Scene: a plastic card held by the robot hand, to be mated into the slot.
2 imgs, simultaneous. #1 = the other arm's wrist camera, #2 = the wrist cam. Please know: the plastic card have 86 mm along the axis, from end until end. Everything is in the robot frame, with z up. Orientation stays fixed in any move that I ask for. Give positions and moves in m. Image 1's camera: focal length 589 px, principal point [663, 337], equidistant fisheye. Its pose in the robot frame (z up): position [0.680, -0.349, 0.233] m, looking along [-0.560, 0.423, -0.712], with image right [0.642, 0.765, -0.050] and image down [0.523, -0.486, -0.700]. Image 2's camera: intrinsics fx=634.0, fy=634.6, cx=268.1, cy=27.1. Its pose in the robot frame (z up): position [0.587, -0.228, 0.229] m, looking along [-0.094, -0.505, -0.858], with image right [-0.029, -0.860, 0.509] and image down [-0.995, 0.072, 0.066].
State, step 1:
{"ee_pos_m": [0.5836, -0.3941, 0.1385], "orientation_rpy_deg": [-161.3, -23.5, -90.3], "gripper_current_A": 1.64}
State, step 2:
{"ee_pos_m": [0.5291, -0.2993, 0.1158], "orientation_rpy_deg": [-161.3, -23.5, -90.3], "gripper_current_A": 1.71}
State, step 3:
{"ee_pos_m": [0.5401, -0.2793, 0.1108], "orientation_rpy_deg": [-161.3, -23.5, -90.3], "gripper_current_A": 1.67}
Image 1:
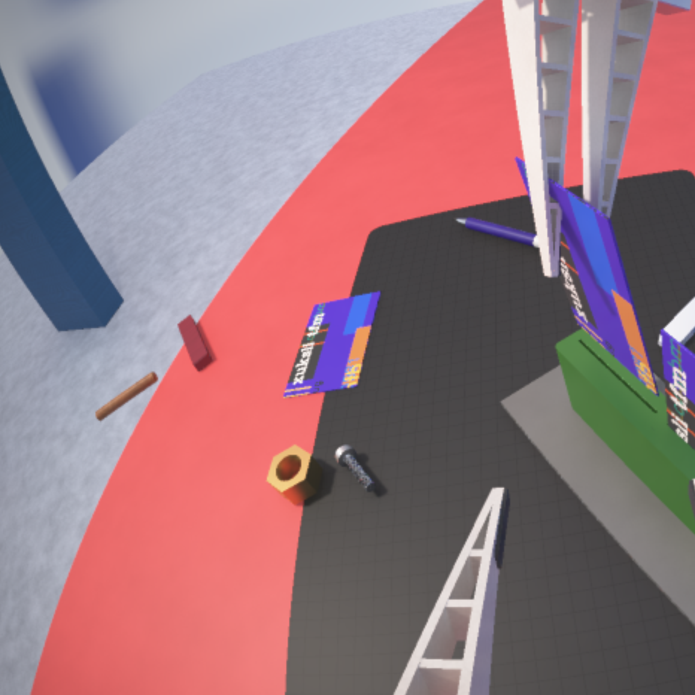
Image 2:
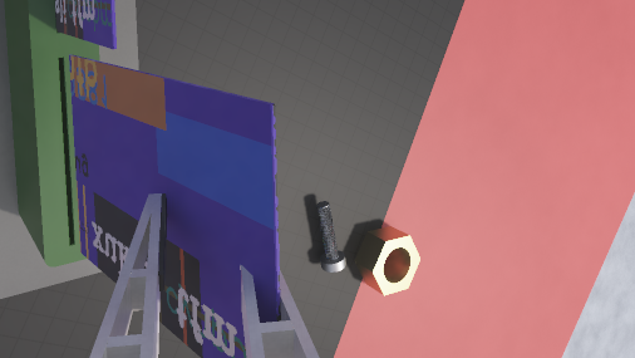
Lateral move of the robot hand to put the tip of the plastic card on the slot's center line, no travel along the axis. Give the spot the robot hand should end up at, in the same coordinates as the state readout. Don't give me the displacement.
[0.5378, -0.2795, 0.1108]
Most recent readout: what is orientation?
[-161.3, -23.5, -90.3]
